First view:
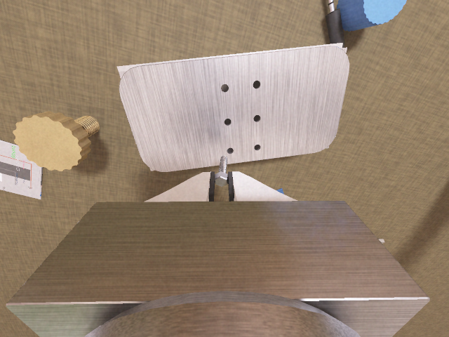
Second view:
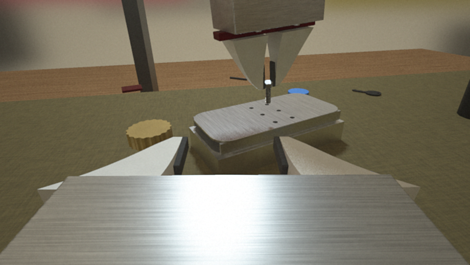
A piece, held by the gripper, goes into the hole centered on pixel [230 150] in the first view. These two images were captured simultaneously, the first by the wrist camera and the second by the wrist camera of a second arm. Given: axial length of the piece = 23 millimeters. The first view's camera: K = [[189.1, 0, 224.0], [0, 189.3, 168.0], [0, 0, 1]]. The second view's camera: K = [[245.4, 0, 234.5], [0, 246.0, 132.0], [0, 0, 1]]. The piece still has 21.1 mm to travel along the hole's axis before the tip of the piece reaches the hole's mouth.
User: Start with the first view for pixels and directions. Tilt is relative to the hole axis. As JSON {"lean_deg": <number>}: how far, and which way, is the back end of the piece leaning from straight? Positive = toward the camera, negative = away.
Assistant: {"lean_deg": -10}
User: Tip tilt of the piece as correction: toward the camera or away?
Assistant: As correction, the tip should be tilted 10° away from the camera.
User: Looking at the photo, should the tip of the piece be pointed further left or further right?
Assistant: It should be pointed further left.
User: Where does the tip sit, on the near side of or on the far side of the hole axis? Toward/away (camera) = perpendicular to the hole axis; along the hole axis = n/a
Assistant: near side
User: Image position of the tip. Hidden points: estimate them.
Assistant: [224, 158]
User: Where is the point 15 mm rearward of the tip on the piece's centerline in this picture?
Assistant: [222, 173]
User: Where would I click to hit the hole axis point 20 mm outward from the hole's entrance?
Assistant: [233, 162]
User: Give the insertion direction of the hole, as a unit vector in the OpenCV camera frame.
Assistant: [-0.10, -0.47, 0.88]
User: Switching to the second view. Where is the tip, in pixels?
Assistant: [268, 102]
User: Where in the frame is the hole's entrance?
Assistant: [275, 122]
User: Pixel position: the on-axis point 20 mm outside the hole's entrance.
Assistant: [276, 103]
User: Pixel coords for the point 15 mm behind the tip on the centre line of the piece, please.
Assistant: [268, 89]
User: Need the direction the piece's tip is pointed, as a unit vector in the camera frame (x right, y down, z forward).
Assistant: [0.10, 0.73, 0.68]
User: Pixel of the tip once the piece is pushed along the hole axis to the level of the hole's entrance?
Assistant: [267, 121]
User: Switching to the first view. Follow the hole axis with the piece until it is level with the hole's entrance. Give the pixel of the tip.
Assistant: [221, 146]
